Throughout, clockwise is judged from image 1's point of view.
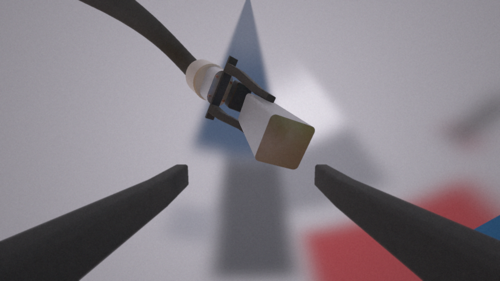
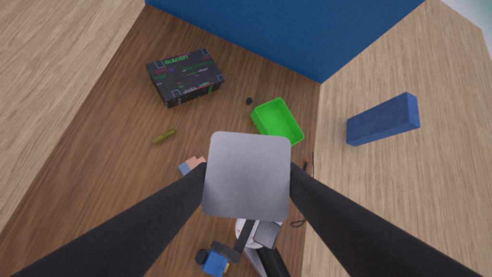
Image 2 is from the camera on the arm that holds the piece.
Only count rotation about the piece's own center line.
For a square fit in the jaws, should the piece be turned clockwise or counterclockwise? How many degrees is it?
5 deg clockwise
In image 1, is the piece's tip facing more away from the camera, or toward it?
toward
